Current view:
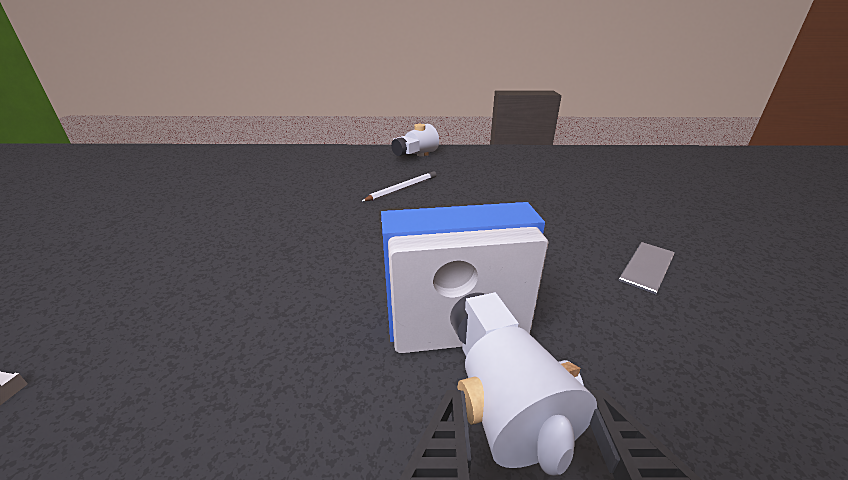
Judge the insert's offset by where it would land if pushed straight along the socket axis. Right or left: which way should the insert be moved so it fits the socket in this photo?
left
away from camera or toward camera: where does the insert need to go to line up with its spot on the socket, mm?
toward camera, 4 mm
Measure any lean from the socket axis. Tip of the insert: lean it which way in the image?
Right
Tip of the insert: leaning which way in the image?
Left
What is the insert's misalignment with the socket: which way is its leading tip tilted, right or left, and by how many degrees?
Left, 9.2 degrees
